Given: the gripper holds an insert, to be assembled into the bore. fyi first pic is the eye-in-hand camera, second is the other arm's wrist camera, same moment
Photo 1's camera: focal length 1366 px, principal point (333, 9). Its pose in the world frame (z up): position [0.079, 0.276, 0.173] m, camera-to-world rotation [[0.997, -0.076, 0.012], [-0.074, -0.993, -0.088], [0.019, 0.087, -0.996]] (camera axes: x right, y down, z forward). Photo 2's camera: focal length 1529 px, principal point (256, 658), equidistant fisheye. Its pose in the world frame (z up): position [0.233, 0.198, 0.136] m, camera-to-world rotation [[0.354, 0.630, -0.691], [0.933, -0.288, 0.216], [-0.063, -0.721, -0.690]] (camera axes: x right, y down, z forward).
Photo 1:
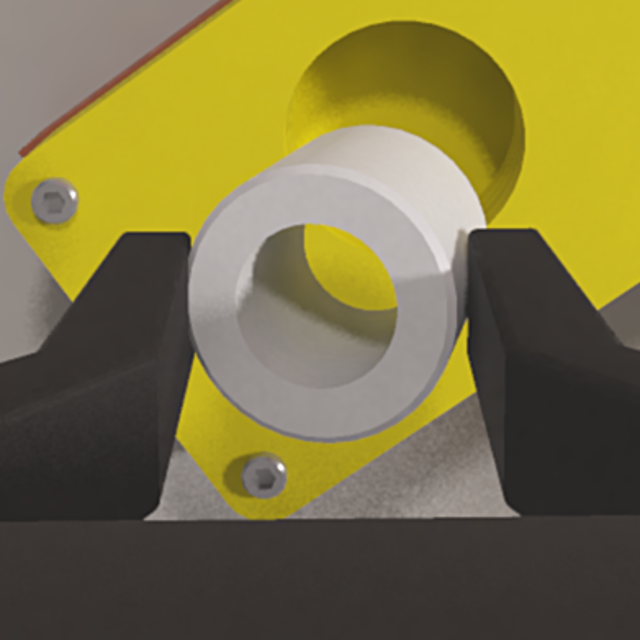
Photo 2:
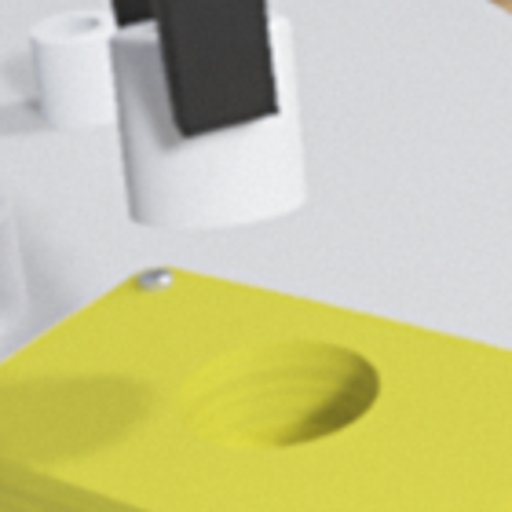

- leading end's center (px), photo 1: (371, 242)
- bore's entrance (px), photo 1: (403, 140)
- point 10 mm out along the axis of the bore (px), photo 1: (404, 164)
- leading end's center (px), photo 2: (216, 205)
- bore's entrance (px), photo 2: (277, 391)
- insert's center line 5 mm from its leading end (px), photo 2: (212, 163)
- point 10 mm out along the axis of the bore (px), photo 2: (267, 319)
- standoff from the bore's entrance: 24.6 mm
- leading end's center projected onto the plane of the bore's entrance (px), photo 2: (245, 387)
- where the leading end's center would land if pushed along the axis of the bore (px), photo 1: (375, 170)
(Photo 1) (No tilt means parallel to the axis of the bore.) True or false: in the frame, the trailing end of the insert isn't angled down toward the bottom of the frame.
True
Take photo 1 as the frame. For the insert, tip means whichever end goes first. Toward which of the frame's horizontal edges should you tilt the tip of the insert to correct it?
Toward the top edge
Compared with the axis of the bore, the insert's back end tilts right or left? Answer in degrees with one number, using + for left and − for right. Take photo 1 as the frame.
9.8
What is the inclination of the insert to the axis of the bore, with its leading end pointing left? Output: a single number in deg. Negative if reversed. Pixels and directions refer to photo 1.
-9.8
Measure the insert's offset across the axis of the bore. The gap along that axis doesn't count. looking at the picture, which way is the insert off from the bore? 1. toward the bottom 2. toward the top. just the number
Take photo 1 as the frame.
1
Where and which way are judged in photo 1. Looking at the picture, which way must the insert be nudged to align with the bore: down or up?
Up
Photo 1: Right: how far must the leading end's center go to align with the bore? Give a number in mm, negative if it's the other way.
2.9
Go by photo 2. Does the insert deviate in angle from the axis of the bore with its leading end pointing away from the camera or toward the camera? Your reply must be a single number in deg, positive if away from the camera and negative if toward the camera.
-10.5
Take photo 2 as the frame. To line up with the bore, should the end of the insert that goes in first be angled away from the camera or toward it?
away
